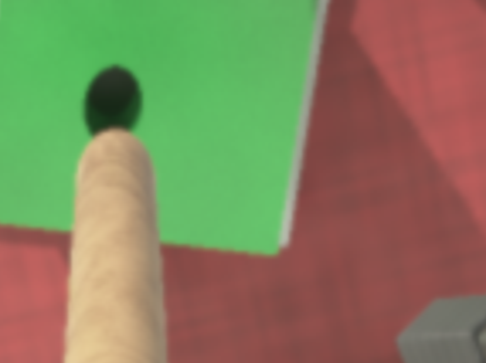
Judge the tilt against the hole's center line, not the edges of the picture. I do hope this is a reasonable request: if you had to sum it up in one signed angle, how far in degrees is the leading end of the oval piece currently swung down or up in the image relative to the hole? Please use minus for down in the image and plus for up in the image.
+10°
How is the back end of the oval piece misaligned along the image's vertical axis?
Tilted down
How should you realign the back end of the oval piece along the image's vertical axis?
Tilt it up
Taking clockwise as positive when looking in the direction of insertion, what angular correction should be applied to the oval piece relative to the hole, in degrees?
8°
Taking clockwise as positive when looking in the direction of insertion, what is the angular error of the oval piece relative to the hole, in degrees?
-8°
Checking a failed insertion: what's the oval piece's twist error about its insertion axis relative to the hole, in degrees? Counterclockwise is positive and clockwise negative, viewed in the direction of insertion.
8°
